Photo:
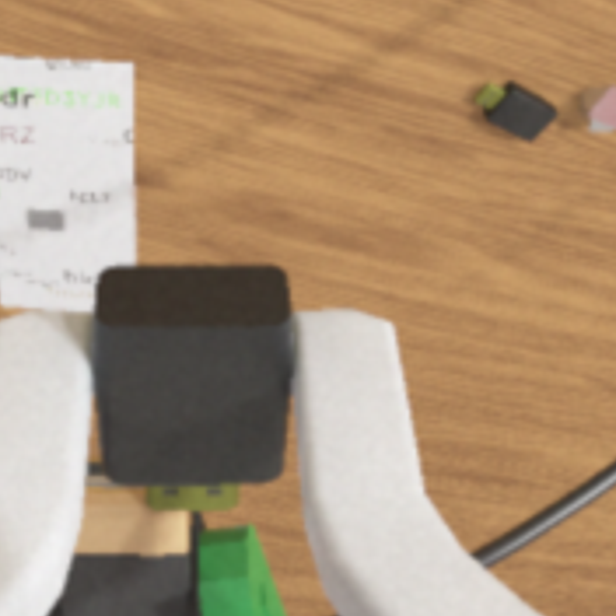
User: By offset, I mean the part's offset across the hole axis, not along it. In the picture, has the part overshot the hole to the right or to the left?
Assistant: It has overshot to the right.
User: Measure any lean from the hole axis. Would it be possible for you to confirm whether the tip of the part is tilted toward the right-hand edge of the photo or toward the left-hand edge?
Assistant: It is tilted toward the left-hand edge.
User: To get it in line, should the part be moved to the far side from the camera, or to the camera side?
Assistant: To the far side from the camera, 4.3 mm.
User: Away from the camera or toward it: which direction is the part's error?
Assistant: Toward the camera.
